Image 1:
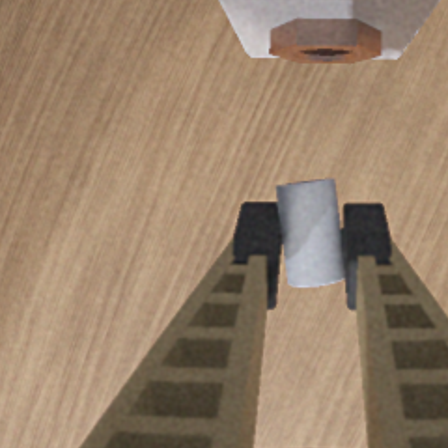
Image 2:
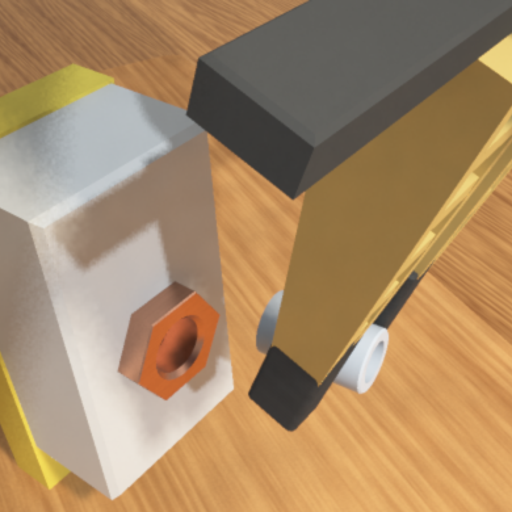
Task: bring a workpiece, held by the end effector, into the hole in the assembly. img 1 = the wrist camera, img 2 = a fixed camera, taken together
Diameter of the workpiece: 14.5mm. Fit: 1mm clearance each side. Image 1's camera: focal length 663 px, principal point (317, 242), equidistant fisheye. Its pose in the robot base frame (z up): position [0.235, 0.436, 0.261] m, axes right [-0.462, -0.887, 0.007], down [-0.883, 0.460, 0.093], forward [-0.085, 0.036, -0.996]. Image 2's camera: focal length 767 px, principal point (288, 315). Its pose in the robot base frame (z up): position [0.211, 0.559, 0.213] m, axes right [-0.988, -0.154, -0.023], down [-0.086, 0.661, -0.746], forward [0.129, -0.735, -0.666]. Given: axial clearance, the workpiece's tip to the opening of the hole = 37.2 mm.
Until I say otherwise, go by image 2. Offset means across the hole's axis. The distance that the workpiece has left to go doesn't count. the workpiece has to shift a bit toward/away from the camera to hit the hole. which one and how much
away, 29.6 mm
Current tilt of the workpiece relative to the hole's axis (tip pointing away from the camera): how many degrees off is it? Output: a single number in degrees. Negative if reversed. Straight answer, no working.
-6.3
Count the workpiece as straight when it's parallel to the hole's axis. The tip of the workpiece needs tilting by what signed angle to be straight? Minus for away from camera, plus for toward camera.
-6.3°
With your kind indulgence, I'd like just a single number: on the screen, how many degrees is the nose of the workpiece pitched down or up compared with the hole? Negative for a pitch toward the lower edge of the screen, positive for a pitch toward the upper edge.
-4.6°
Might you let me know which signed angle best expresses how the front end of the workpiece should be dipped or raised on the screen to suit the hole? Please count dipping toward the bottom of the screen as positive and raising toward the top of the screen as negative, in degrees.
-4.6°
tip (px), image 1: (305, 182)
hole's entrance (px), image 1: (325, 55)
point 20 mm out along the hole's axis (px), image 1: (325, 122)
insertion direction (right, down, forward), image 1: [0.01, -1.00, -0.09]
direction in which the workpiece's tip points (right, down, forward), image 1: [-0.12, -0.98, -0.13]
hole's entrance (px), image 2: (181, 347)
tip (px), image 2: (273, 321)
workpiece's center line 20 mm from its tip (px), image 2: (356, 354)
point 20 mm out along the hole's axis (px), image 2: (237, 378)
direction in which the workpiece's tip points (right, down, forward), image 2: [-0.87, -0.34, 0.35]
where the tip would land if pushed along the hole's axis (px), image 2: (150, 261)
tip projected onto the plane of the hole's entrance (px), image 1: (306, 29)
